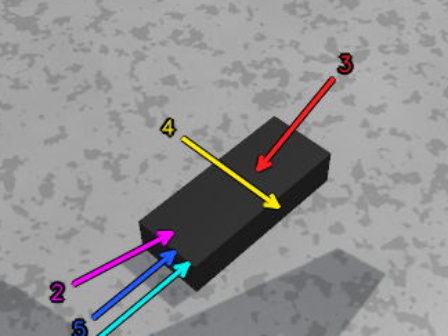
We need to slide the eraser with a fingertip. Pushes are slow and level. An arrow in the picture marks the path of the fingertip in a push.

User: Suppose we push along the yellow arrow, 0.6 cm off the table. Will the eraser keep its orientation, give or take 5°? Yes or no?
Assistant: No
